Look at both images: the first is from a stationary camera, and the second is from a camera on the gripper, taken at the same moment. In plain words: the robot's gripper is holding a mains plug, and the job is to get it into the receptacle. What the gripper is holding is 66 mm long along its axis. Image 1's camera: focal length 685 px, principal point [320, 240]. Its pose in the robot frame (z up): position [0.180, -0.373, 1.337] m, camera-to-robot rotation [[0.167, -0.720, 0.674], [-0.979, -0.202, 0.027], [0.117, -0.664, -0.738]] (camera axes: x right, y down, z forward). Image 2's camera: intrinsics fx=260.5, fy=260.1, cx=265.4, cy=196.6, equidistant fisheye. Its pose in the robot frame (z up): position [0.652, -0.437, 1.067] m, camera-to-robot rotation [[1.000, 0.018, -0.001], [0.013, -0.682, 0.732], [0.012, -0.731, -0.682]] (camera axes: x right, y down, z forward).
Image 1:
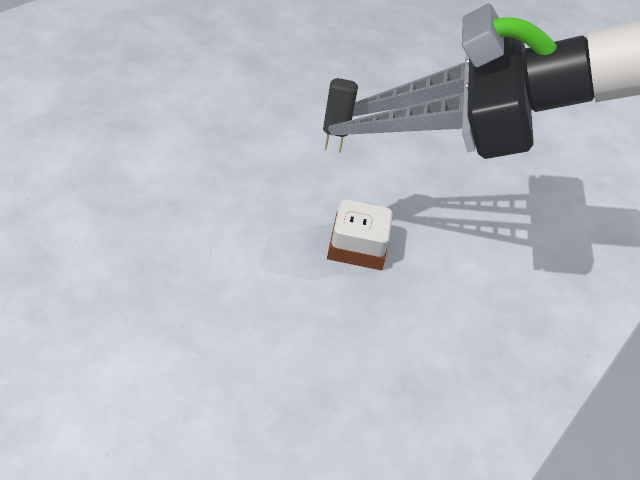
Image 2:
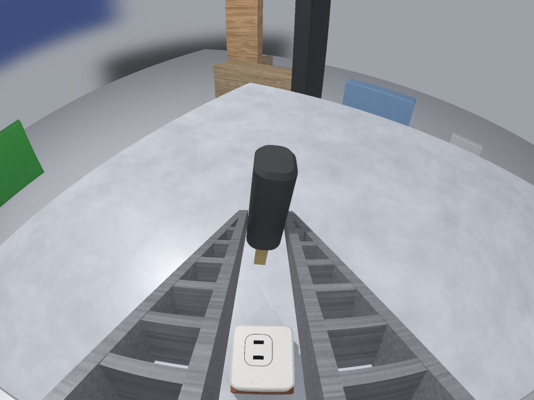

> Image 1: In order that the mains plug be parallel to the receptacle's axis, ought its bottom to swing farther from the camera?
Yes
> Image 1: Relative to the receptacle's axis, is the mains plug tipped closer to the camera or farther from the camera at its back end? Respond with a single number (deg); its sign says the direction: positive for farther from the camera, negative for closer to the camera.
+6
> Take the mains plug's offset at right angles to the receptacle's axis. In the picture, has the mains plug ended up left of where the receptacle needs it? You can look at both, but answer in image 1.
Yes
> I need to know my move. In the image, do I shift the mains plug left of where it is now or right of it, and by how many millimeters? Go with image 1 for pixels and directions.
Right of it, 36.0 mm
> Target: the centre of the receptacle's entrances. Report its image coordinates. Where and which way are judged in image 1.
[358, 220]
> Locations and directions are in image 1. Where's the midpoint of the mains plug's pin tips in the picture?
[333, 149]
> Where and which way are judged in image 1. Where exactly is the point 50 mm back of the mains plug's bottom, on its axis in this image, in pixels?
[341, 100]
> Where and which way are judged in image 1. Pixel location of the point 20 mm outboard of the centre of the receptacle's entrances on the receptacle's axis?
[361, 206]
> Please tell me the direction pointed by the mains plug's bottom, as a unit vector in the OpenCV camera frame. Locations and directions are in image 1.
[-0.13, 0.74, 0.66]
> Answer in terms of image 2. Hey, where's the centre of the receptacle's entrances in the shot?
[258, 349]
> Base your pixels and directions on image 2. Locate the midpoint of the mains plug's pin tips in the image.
[259, 254]
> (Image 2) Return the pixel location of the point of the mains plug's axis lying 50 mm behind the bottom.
[271, 188]
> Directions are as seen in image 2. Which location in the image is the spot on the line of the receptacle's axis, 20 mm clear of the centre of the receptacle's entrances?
[258, 343]
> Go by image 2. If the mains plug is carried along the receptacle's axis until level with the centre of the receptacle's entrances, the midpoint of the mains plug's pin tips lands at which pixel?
[260, 308]
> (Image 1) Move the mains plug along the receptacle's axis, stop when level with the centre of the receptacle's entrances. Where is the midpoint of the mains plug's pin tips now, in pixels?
[322, 212]
